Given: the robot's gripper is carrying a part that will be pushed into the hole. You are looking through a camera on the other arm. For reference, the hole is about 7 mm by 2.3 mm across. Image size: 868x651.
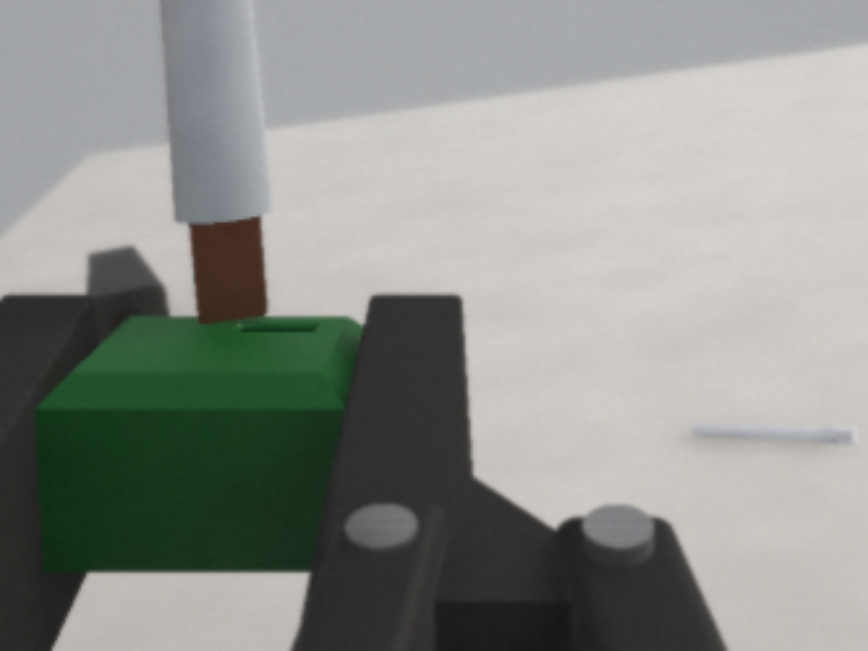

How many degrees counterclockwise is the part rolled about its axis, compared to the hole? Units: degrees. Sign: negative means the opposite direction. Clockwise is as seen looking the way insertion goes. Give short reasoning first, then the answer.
Across its tip, its midline runs from (198, 321) to (267, 311)
Matched to the hole, that would run from (198, 317) to (267, 316)
So it's rolled about 19° counterclockwise
So: 19
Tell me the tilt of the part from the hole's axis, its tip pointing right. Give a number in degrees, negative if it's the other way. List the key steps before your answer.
Tip at (233, 316)
20 mm back along its center line: (215, 104)
If it were straight, that would be at (225, 98)
The difference has a component of 10.5 px left
At about 11.64 px/mm, that's 10.5 / 11.64 = 0.9 mm
Its tail end leans asin(0.9 / 20) = 3° that way, so its tip points right
So: 3
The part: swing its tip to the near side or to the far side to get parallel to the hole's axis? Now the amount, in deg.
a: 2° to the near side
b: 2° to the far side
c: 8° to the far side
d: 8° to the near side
d
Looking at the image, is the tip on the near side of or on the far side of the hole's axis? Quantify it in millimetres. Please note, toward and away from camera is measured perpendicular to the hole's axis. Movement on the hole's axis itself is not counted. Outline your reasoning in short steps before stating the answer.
Tip at (233, 316), hole at (275, 327)
Gap along the axis ≈ 0.4 mm
Pushed straight in, it lands at (233, 321)
Its miss has a component of 8.3 px to the far side
Scale that way ≈ 2.93 px/mm
Offset = 8.3 / 2.93 = 2.8 mm
So: 2.8 mm to the far side
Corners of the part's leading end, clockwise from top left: (197, 318), (266, 308), (269, 315), (199, 325)
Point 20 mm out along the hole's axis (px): (269, 105)
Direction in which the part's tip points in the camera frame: [0.02, 0.96, 0.29]
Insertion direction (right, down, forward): [0.00, 0.99, 0.15]
